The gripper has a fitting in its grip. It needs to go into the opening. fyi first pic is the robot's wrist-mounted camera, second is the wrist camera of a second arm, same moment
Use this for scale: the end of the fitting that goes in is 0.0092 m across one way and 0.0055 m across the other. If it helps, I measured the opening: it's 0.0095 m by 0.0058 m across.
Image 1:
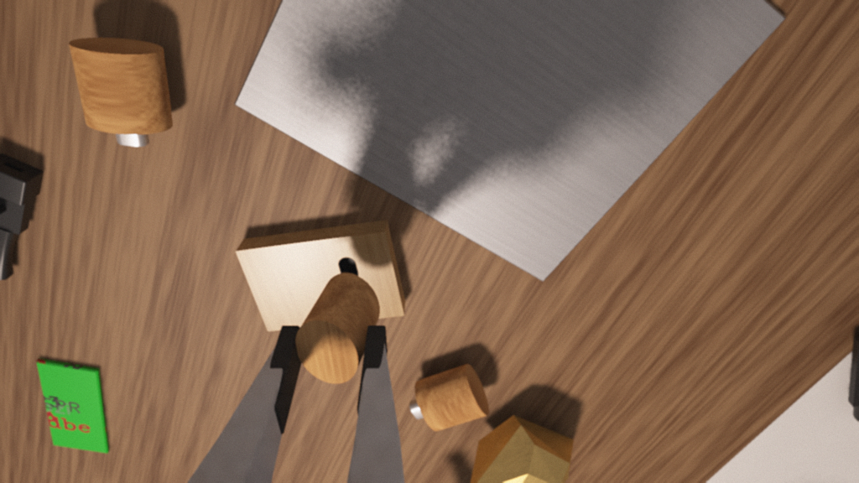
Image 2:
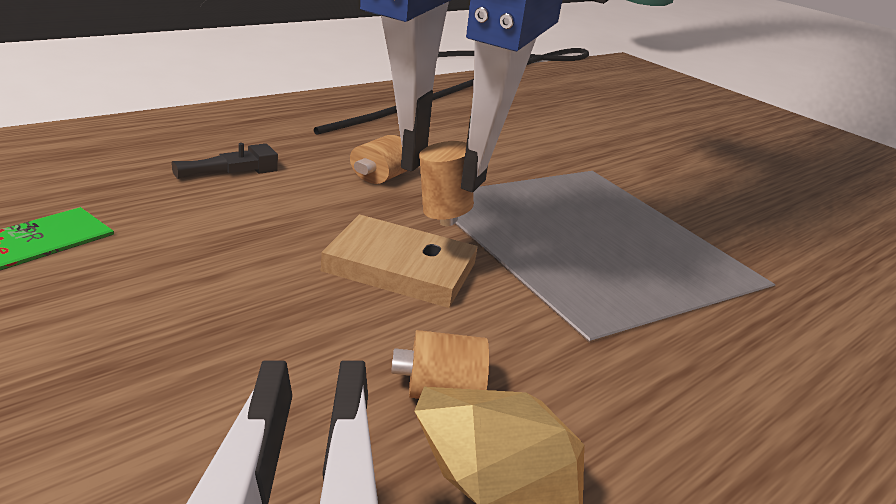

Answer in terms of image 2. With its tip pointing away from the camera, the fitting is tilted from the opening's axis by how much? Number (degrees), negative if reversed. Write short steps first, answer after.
Tip at [449, 221]
20 mm back along its center line: [447, 173]
If it were straight, that would be at [456, 174]
The difference has a component of 1.0 px away from the camera
At about 1.08 px/mm, that's 1.0 / 1.08 = 0.9 mm
Its rear end leans asin(0.9 / 20) = 3° that way, so its tip points toward the camera
Answer: -3
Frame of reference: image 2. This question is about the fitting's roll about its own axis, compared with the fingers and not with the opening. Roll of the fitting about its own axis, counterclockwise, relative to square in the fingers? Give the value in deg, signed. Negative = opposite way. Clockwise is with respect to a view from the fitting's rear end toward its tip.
2
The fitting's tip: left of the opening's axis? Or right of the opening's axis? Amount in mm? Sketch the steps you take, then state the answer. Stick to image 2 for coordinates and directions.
Tip at [449, 221], opening at [431, 250]
Gap along the axis ≈ 14.5 mm
Pushed straight in, it lands at [444, 253]
Its miss has a component of 13.0 px right
Scale that way ≈ 2.52 px/mm
Offset = 13.0 / 2.52 = 5.2 mm
Answer: Right, 5.2 mm
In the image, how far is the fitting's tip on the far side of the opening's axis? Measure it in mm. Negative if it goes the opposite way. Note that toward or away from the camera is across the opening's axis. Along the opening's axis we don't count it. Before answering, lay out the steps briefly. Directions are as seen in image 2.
Image 2: tip at [449, 221], opening at [431, 250]
Image 1: tip at [358, 292], opening at [348, 269]
Let g be the gap along the axis, d the offset away from image 2's camera, and s the offset to the right in image 2
s ≈ 5.2 mm
In image 2 it looks 11.8 mm out along the axis: 0.87 g + 0.5 d - 0.01 s = 11.8
In image 1 it looks 6.5 mm out along the axis: 0.57 g - 0.64 d - 0.52 s = 6.5
Solving: g = 14.5 mm, d = -1.5 mm
Answer: -1.5
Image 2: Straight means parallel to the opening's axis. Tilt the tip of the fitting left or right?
Left
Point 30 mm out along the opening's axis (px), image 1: [334, 324]
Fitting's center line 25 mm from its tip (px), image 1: [331, 344]
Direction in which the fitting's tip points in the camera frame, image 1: [0.20, -0.52, 0.83]
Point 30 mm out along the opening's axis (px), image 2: [441, 181]
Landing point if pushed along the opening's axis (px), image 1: [363, 267]
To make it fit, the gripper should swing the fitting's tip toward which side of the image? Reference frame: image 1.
Left
